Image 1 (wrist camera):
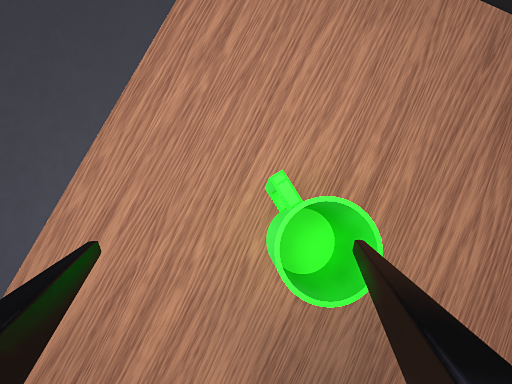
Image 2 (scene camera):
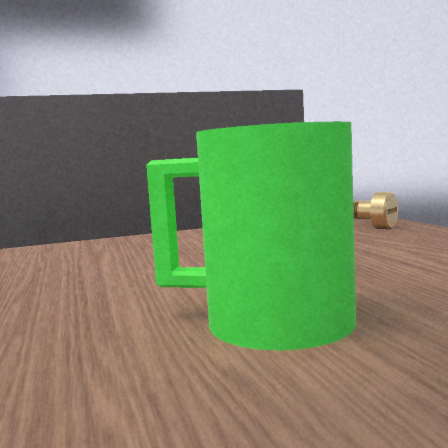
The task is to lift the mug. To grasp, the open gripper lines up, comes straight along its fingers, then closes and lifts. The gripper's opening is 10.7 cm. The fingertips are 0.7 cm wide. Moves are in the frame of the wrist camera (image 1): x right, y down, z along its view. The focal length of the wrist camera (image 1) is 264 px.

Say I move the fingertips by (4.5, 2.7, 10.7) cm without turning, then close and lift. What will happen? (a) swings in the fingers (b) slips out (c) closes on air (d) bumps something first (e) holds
e
